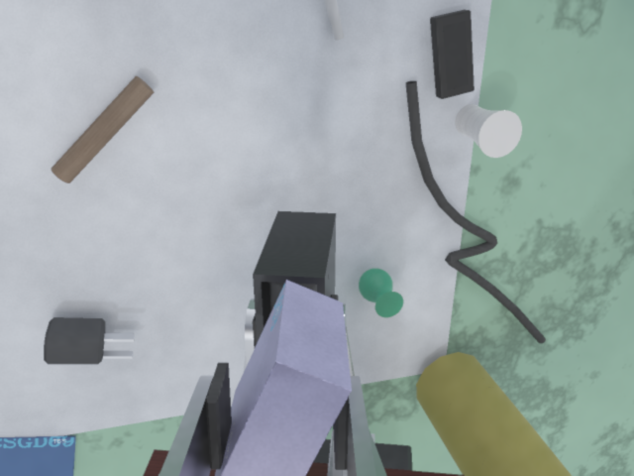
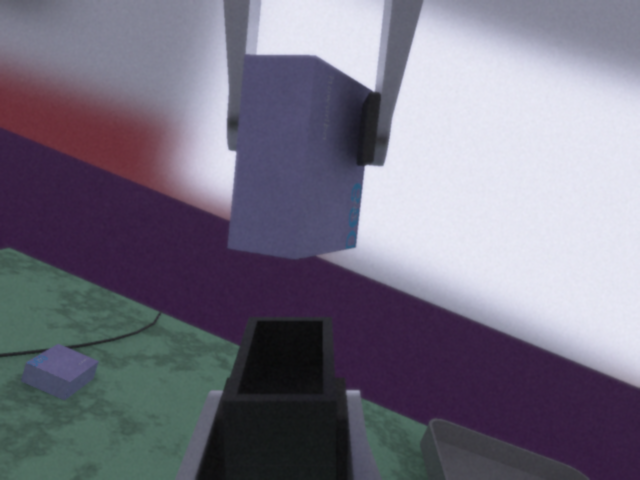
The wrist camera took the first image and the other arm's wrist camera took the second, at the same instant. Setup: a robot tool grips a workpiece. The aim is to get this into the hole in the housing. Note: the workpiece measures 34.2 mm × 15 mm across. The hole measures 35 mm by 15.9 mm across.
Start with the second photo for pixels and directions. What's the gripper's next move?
Swing the workpiece's back end 6° to the left and 8° nearer to the camera, pivoting on its leading end. Turn it 24° anticlockwise, as seen from its back end. Shift the workpiece 3.0 mm to the left and 10.5 mm nearer to the camera. Then push it straight in.
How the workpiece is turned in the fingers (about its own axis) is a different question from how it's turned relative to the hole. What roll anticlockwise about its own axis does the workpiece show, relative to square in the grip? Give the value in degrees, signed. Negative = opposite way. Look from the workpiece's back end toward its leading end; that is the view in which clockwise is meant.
-24
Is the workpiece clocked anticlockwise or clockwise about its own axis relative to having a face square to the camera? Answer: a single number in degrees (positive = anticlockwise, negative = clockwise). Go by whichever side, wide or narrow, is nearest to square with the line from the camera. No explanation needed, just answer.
-25
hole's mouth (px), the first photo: (290, 333)
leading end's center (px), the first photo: (287, 347)
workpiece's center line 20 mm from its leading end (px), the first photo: (282, 393)
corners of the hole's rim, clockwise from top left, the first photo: (260, 281), (316, 284), (317, 381), (266, 377)
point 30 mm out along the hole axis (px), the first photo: (272, 407)
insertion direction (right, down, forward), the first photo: [0.10, -0.45, 0.89]
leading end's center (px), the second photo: (298, 248)
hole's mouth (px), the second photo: (285, 352)
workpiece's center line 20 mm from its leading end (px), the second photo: (307, 157)
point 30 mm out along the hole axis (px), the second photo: (283, 213)
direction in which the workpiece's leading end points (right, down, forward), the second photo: [-0.10, 0.99, 0.10]
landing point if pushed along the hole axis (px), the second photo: (299, 331)
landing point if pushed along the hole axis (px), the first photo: (297, 303)
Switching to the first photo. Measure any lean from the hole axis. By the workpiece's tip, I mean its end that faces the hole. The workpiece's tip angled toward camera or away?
away
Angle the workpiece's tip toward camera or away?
toward
